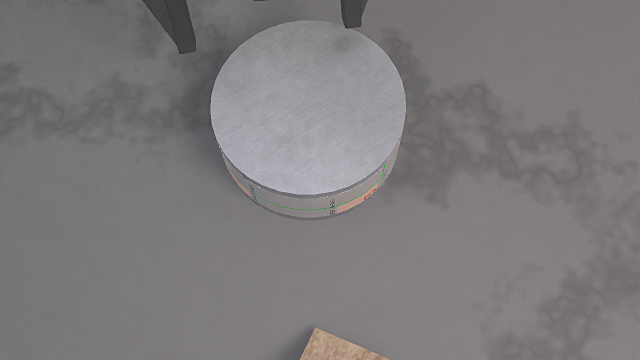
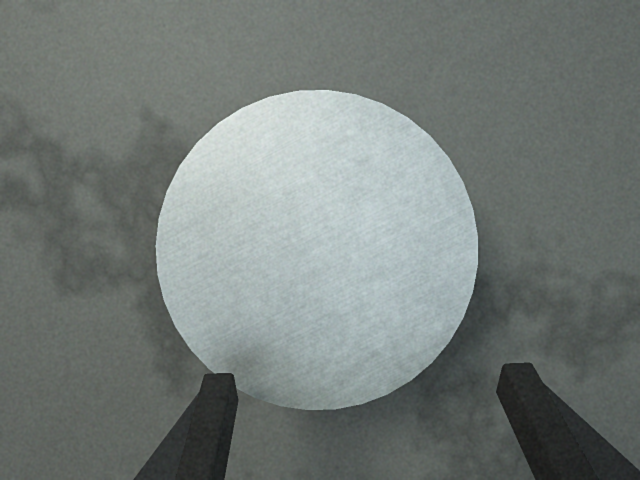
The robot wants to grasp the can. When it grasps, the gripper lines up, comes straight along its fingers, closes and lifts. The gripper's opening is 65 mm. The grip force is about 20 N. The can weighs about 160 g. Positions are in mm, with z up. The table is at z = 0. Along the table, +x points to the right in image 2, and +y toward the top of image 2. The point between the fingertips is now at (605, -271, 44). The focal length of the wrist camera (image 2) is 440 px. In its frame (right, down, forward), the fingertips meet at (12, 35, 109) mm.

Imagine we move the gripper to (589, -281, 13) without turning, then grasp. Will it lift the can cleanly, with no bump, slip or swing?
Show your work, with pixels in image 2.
Open fingertips: (206, 375) and (408, 368)
Their height above the table: 13 mm
Way in: clear.
The fingers overlap it by 13 mm from their tips.
They meet a corner or a slope.
That's too steep for friction to hold.
Answer: No

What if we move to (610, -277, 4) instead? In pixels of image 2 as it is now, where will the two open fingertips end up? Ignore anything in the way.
(273, 354) and (463, 347)

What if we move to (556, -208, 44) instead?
(22, 129) and (297, 119)

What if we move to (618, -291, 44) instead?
(289, 464) and (547, 455)

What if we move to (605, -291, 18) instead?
(253, 412) and (461, 405)
